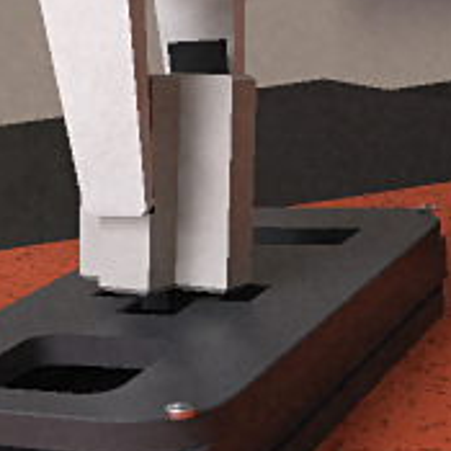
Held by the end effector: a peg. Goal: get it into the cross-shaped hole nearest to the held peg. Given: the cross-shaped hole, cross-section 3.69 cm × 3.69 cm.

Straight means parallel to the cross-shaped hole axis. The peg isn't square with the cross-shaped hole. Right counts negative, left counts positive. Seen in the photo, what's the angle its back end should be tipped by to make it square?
6°
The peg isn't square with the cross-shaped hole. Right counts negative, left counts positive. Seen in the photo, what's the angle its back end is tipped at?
-6°
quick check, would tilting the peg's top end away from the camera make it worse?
yes
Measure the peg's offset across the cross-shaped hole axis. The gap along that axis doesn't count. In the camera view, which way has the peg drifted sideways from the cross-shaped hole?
To the left
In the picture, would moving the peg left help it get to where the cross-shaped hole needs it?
No
